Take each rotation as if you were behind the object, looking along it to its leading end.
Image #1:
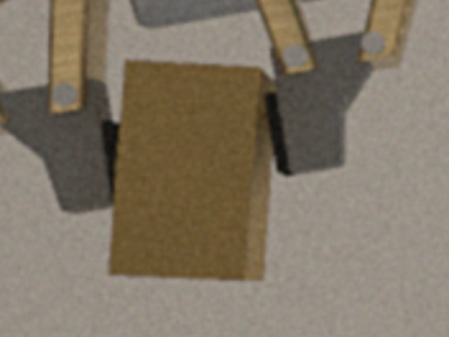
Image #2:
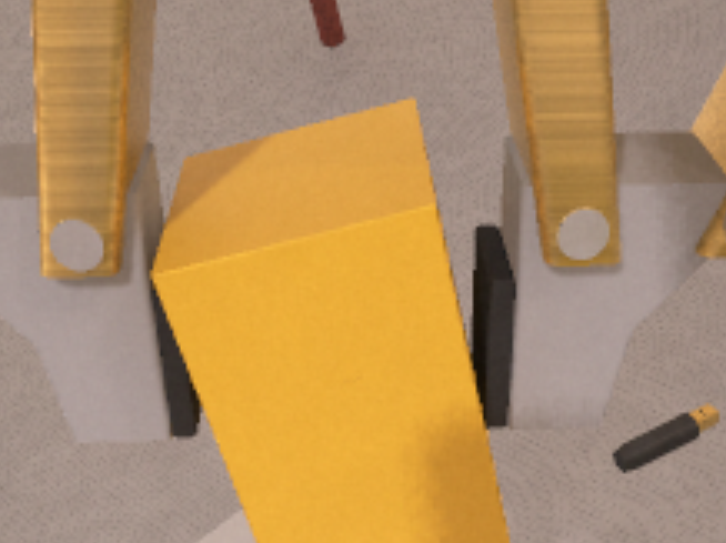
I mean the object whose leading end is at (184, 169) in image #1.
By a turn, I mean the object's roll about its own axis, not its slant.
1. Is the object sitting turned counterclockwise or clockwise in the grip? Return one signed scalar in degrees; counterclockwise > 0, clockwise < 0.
13
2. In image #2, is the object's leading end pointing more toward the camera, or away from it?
away
